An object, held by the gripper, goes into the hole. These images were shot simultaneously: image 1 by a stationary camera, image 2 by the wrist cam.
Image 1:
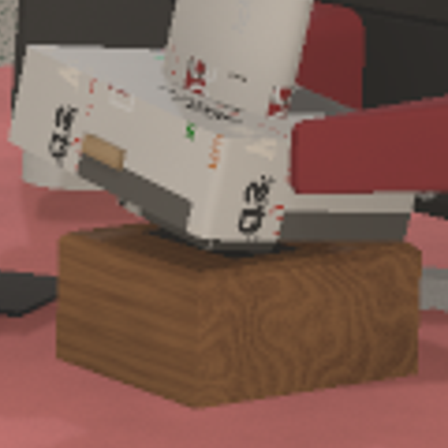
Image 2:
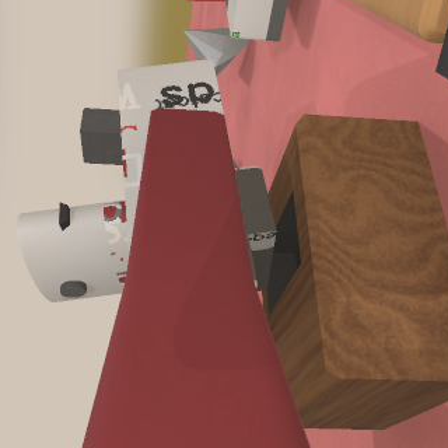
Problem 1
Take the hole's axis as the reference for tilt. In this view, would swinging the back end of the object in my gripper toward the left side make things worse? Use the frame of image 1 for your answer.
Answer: No
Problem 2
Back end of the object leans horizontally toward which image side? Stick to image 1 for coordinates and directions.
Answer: Right
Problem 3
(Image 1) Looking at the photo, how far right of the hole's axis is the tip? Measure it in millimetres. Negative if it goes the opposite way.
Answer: -4.5
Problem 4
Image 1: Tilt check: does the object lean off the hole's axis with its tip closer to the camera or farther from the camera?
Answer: farther
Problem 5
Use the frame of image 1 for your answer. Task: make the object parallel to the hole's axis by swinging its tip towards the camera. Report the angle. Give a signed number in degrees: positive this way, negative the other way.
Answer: 1.8
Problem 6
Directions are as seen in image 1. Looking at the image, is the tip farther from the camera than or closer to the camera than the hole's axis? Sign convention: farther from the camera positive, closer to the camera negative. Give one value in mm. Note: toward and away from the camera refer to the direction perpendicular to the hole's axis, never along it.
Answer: -3.1
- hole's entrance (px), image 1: (219, 240)
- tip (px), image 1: (193, 228)
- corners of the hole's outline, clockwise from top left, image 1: (138, 231), (206, 222), (302, 249), (233, 259)
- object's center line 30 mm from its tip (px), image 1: (229, 62)
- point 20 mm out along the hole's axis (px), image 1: (222, 128)
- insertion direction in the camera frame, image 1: [0.02, 0.97, 0.23]
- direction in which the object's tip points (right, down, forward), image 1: [-0.15, 0.95, 0.29]
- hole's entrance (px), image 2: (280, 257)
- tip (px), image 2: (264, 231)
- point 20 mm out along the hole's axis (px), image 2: (179, 252)
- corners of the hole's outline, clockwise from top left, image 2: (293, 189), (301, 263), (268, 316), (264, 252)
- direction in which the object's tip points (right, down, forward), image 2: [0.99, -0.13, 0.03]
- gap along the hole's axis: 2.8 mm
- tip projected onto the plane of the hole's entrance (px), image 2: (278, 231)
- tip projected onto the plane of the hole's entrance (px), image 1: (193, 243)
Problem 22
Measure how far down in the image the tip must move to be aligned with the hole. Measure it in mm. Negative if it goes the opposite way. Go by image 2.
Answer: 5.0
